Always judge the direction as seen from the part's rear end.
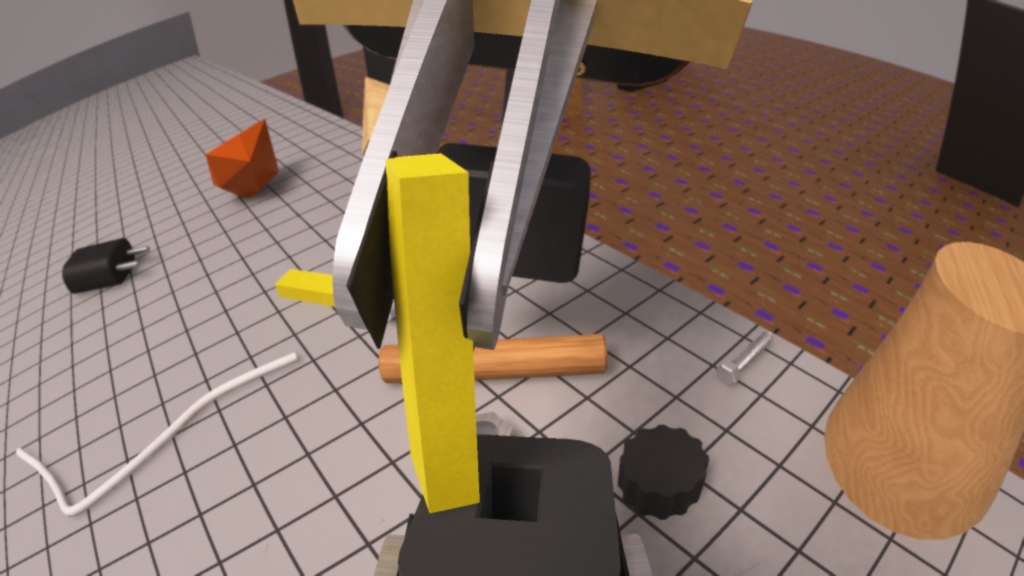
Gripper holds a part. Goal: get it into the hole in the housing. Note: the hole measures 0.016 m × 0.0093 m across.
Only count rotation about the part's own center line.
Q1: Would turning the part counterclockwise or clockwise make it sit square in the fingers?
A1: clockwise

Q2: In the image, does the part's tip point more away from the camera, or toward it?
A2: away
